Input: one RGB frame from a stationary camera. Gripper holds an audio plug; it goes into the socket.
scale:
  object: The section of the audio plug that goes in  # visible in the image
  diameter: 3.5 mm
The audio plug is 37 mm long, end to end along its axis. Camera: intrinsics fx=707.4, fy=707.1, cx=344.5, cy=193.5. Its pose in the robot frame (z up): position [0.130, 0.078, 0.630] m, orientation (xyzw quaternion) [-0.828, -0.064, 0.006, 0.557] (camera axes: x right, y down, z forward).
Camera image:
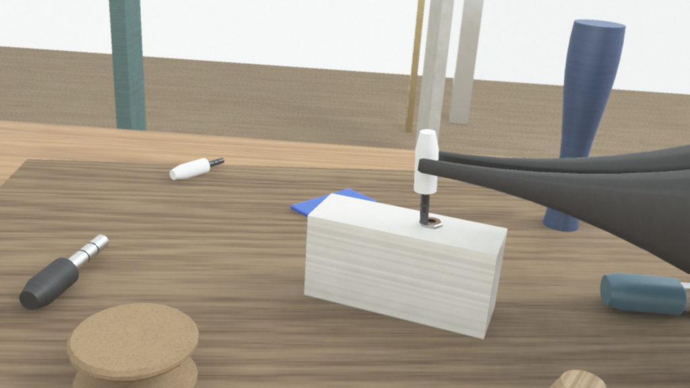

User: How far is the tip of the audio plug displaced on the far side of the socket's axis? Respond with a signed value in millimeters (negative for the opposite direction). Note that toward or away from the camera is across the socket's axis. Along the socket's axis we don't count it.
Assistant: -3.5
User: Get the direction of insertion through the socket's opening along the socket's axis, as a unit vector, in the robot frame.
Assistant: [0.00, 0.00, -1.00]
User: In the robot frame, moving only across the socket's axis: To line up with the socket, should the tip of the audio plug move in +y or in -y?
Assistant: +y
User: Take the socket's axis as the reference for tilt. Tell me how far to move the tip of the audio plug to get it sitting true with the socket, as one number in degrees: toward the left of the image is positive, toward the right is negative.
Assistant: 4°
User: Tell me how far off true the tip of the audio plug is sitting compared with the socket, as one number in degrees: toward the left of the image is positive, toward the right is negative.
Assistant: -4°
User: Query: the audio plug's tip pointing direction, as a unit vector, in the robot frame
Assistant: [0.07, 0.01, -1.00]
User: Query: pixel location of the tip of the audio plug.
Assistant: [423, 223]
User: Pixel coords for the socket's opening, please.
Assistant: [431, 220]
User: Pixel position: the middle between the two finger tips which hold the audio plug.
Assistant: [420, 160]
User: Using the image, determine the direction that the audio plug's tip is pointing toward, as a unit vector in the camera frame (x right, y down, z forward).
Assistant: [0.01, 0.92, 0.38]
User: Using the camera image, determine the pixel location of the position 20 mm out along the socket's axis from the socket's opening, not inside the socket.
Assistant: [436, 173]
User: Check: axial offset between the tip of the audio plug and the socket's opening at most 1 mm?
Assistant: yes
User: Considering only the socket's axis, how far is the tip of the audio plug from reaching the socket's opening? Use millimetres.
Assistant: 0.2 mm
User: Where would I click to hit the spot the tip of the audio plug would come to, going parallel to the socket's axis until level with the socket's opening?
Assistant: [423, 223]
